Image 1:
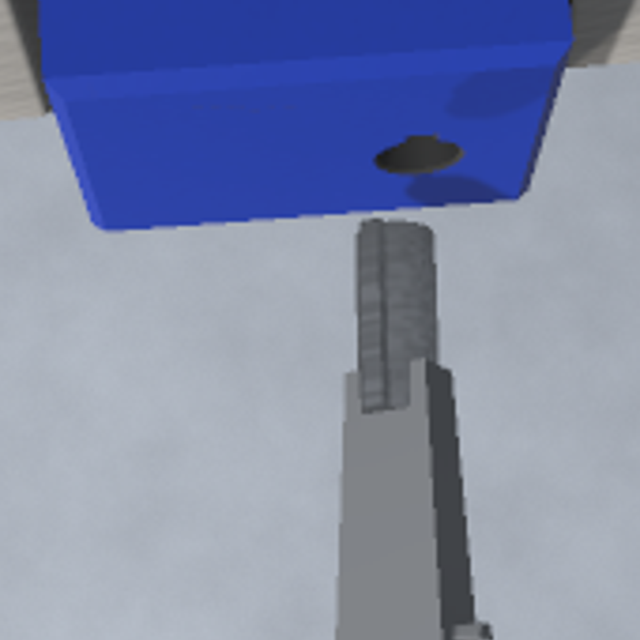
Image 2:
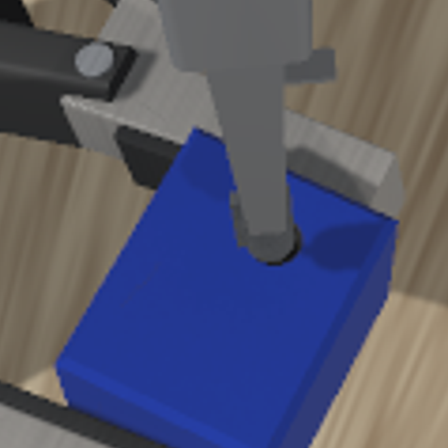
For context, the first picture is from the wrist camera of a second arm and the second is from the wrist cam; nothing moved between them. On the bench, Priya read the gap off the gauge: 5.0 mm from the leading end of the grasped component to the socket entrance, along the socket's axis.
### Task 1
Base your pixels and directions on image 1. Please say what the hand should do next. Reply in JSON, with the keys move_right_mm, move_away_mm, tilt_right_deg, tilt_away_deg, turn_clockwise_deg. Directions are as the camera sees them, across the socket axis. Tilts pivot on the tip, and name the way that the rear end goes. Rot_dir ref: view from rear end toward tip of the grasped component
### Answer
{"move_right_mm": 2.1, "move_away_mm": -0.3, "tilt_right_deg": 4, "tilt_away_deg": 1, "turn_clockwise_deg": 32}
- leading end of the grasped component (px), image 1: [394, 233]
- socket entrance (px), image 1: [419, 157]
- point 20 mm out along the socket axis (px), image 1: [449, 452]
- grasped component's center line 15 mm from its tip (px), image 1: [401, 457]
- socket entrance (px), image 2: [274, 239]
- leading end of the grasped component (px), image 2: [270, 239]
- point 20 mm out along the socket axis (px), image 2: [274, 158]
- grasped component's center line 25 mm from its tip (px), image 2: [257, 145]
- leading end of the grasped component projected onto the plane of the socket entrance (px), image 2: [270, 257]
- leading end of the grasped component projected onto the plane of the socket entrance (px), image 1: [387, 162]
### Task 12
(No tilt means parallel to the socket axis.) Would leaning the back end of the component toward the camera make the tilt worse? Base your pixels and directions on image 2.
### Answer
Yes
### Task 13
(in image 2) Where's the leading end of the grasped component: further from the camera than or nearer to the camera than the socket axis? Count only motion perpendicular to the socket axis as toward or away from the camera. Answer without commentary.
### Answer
nearer
